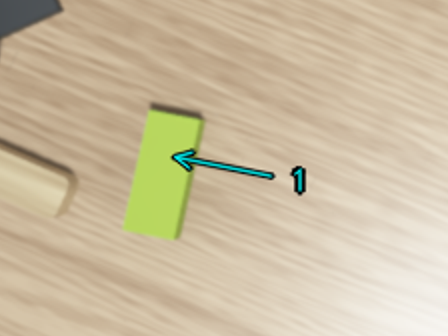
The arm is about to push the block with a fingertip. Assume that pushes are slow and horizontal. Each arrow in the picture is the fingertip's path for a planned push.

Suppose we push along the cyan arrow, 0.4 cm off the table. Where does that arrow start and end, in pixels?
From (271, 176) to (175, 157)

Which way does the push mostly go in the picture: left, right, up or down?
left

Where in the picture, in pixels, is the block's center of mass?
(164, 174)

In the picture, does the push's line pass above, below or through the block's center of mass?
Above it

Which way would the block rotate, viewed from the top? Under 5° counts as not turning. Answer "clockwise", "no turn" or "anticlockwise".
anticlockwise
